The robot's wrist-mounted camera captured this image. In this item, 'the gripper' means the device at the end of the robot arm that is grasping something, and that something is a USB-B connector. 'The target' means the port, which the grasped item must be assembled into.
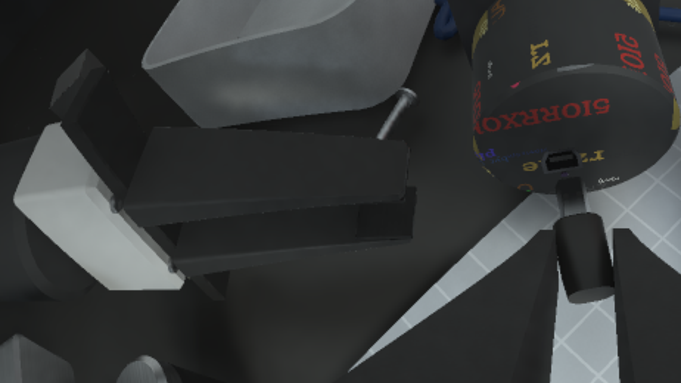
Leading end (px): [569, 184]
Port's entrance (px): [561, 160]
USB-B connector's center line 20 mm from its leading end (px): [582, 250]
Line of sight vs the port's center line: 55.3 deg
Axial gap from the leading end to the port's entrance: 6.6 mm
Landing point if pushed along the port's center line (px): [566, 164]
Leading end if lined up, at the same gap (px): [564, 180]
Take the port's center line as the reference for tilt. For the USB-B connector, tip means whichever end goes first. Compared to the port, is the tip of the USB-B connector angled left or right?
Left.
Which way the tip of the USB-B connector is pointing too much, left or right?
It points too much to the left.
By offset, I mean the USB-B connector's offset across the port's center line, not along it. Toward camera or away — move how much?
2.5 mm toward the camera.
